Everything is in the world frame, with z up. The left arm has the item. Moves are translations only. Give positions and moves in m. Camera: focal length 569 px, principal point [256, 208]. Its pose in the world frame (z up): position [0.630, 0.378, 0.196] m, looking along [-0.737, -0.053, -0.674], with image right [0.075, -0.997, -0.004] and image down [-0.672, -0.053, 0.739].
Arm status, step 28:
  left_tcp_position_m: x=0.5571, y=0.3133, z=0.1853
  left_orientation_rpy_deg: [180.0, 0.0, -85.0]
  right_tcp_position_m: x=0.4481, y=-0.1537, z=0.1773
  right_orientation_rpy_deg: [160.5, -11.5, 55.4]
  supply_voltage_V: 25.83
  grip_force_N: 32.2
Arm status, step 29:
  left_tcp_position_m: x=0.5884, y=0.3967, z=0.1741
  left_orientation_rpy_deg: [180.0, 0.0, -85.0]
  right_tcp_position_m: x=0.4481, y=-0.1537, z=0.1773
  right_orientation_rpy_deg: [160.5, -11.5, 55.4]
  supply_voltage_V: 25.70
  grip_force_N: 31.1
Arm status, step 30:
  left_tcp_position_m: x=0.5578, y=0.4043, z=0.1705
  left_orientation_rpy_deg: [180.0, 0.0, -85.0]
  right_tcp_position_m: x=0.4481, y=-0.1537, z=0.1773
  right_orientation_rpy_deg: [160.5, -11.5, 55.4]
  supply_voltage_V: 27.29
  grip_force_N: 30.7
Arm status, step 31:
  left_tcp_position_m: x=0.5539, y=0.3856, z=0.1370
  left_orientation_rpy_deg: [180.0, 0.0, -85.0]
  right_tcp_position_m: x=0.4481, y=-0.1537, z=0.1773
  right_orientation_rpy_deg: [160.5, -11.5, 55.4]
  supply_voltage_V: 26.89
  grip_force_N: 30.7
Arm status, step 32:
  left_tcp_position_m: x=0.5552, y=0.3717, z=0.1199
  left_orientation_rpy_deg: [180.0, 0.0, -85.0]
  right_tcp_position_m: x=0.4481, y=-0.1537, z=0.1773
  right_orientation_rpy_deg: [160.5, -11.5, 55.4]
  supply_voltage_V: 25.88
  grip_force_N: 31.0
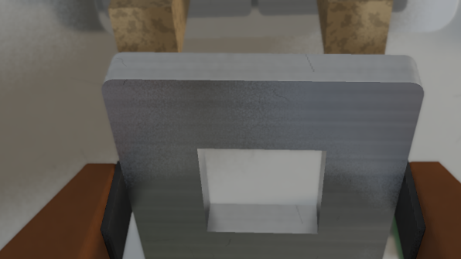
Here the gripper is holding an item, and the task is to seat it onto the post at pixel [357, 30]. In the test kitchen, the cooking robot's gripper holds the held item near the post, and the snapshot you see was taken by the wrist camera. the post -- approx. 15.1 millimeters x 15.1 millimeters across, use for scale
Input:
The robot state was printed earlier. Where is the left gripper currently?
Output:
x=0.5552, y=0.3717, z=0.1199

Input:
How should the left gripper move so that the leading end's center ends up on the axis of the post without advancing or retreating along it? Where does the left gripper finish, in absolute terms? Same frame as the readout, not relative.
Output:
x=0.5590, y=0.3488, z=0.1199

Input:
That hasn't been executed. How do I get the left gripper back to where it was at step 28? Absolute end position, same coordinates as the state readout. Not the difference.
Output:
x=0.5571, y=0.3133, z=0.1853
